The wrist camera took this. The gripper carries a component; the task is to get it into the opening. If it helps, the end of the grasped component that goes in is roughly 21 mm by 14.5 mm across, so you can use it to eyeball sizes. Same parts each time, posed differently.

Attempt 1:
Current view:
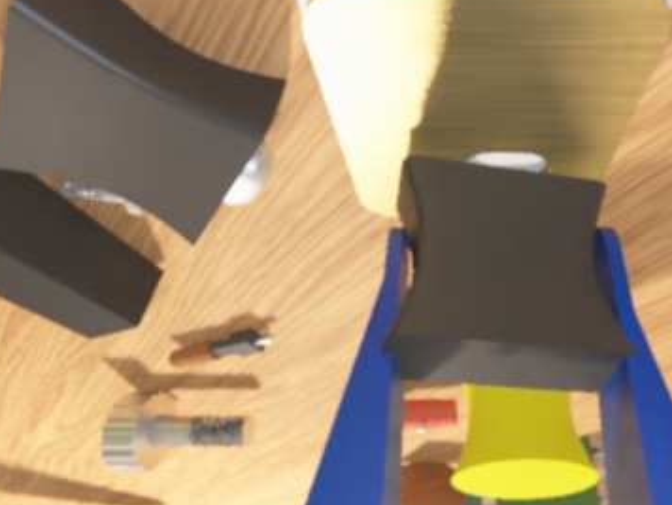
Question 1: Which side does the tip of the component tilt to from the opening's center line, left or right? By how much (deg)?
left, 1°
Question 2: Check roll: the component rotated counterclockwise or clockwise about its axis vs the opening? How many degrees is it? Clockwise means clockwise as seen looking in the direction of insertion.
clockwise, 11°
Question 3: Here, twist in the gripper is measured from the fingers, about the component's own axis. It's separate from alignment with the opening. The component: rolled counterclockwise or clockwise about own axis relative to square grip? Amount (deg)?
clockwise, 11°
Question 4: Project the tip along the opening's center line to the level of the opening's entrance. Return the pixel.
[497, 176]

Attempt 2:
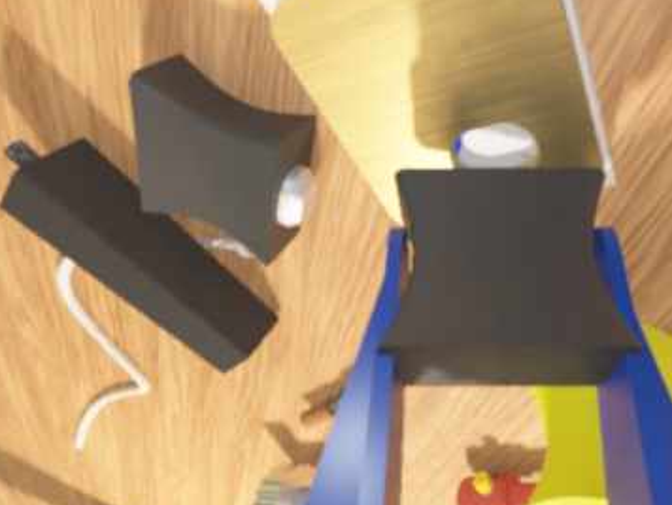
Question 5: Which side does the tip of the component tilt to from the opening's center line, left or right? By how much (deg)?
left, 11°
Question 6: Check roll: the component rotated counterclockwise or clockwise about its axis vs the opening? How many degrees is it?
clockwise, 24°
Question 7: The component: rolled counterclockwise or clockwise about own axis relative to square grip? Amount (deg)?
0°
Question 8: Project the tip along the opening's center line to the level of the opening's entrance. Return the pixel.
[500, 163]
